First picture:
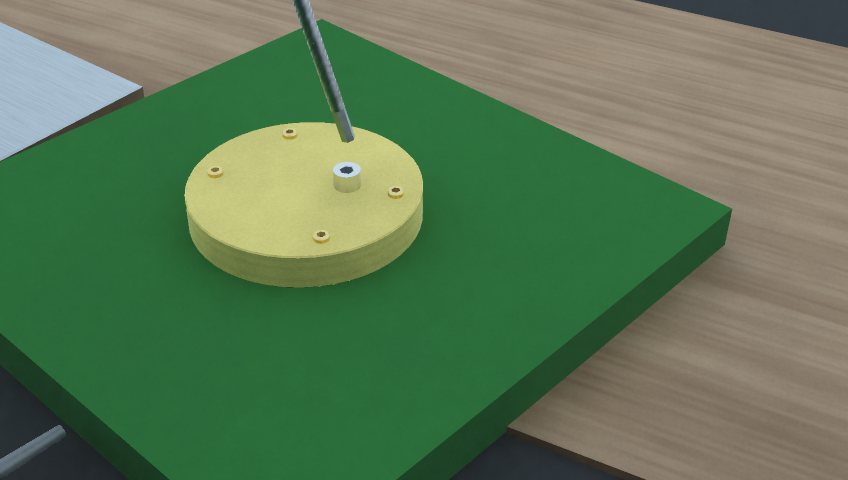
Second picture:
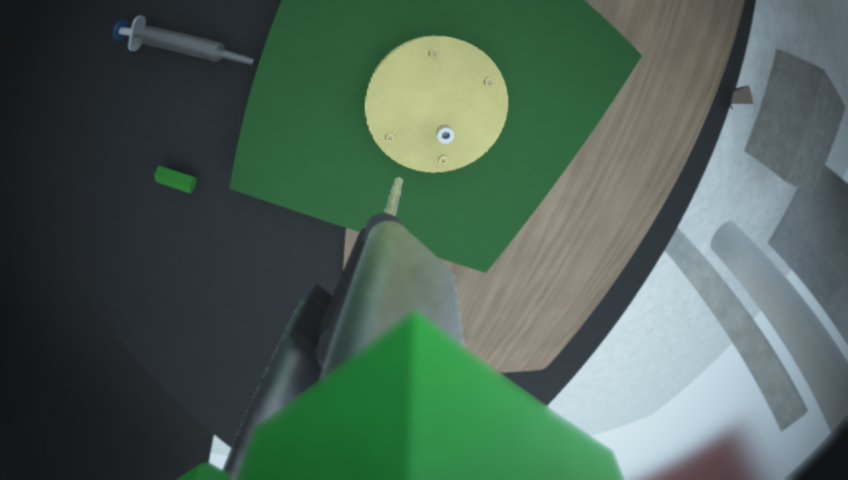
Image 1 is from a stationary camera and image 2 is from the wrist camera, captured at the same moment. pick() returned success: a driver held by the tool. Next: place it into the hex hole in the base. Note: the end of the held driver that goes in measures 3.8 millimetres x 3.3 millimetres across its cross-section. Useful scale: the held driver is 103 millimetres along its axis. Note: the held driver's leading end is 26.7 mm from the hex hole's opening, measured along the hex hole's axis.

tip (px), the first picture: [348, 139]
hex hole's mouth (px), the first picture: [346, 169]
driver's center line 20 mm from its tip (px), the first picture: [326, 75]
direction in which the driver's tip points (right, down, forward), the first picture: [0.24, 0.75, 0.61]
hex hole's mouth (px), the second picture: [445, 135]
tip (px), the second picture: [398, 181]
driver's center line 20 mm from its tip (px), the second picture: [394, 195]
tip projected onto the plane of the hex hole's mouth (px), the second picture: [396, 155]
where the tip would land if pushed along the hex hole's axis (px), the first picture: [351, 221]

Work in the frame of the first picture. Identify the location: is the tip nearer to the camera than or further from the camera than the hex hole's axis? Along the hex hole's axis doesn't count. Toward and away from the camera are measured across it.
nearer

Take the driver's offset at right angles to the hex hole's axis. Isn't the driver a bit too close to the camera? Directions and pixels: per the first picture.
Yes

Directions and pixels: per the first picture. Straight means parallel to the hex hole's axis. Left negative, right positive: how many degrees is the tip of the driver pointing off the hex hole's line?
14.4°

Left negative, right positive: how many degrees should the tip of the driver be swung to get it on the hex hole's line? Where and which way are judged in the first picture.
-14.4°

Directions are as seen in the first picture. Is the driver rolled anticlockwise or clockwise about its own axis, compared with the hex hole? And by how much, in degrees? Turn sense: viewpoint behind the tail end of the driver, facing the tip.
Can't tell exactly from this view: probably between 41.0 degrees clockwise and 11.0 degrees clockwise. I'd look again from closer, or from another side.

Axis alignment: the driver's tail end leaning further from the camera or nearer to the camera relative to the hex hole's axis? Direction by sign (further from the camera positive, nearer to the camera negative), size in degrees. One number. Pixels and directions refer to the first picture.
-0.8

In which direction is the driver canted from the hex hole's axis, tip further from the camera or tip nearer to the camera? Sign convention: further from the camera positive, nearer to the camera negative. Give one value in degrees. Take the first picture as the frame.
0.8

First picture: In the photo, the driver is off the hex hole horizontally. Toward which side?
The right side
